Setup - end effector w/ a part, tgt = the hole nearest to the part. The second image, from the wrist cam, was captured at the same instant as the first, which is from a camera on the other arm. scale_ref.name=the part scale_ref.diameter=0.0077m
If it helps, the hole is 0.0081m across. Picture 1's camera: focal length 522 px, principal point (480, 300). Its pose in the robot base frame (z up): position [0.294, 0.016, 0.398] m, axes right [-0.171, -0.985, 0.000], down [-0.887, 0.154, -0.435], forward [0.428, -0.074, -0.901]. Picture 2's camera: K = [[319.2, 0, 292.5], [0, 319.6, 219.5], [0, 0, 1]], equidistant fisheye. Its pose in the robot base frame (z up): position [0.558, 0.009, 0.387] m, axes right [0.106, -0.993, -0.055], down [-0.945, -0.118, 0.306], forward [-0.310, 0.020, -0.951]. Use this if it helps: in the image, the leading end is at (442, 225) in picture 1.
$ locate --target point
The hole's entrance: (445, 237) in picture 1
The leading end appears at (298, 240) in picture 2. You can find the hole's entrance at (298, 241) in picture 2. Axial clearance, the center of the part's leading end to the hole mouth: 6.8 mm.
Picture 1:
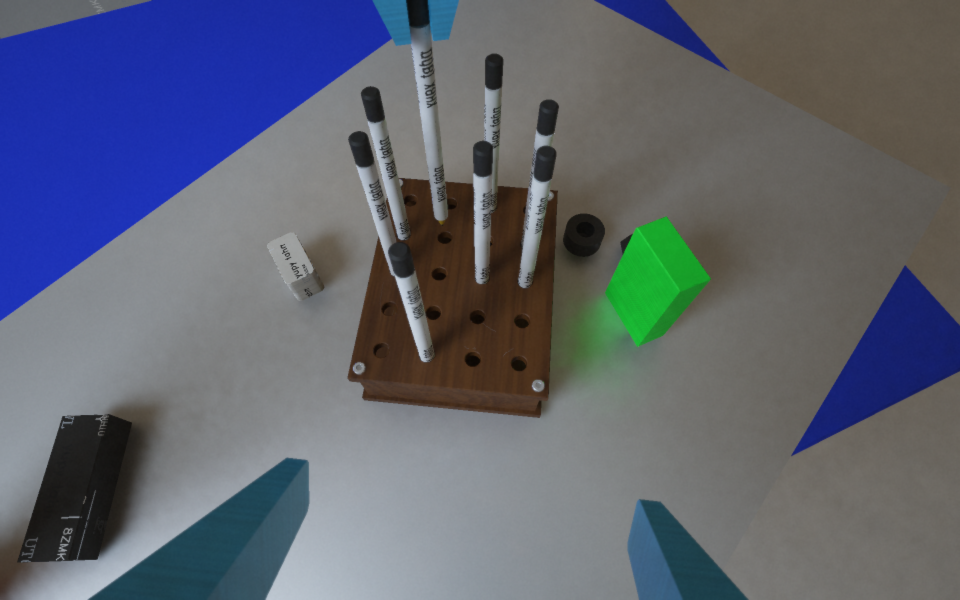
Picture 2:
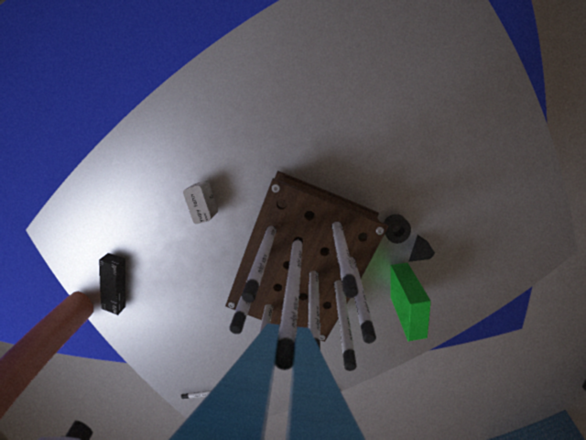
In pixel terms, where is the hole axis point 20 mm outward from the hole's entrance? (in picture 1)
(442, 217)

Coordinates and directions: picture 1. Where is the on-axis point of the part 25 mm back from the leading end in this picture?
(439, 199)

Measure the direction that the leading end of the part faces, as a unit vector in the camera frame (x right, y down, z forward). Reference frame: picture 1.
[0.00, 0.43, 0.90]

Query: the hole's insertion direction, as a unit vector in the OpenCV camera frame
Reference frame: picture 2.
[0.06, -0.31, 0.95]

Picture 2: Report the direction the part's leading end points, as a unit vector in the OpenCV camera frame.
[0.06, -0.31, 0.95]

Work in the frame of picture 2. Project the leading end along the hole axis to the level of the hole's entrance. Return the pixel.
(298, 237)

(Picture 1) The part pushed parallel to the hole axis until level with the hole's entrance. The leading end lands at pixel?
(443, 232)

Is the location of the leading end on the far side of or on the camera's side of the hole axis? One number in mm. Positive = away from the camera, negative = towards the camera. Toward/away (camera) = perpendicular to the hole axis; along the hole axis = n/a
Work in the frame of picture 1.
4

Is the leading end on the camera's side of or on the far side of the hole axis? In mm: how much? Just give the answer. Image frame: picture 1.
4 mm to the far side
